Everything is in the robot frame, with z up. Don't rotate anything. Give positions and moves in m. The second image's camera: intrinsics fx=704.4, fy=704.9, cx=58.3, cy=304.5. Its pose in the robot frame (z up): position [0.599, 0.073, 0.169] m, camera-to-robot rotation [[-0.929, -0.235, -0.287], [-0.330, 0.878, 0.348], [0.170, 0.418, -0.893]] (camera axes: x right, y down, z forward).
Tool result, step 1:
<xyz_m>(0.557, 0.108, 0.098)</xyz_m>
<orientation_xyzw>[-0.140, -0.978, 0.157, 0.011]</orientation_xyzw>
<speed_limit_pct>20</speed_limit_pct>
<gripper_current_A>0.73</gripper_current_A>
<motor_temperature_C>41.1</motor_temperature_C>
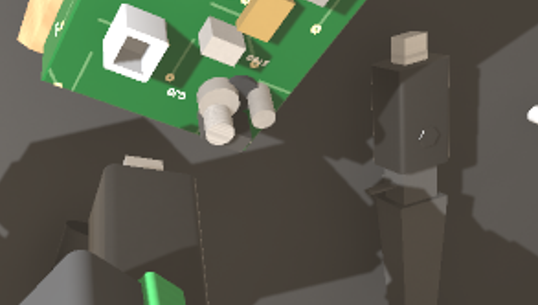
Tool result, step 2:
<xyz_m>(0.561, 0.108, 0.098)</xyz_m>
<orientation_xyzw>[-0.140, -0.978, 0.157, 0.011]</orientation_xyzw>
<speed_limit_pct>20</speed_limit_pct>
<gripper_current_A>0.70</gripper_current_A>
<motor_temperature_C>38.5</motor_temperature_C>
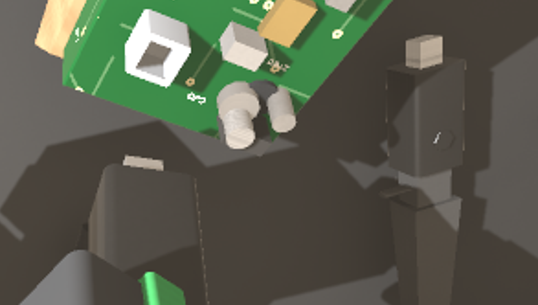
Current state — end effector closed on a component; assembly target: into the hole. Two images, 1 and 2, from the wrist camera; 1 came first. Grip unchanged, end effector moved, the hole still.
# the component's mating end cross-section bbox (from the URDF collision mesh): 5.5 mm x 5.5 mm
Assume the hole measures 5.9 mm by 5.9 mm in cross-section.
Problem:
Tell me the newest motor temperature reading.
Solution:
38.5 C
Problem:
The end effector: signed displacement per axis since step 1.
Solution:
(0.004, 0.000, 0.000)
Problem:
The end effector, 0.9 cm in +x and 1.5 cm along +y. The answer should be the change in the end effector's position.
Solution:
(0.009, 0.015, 0.000)
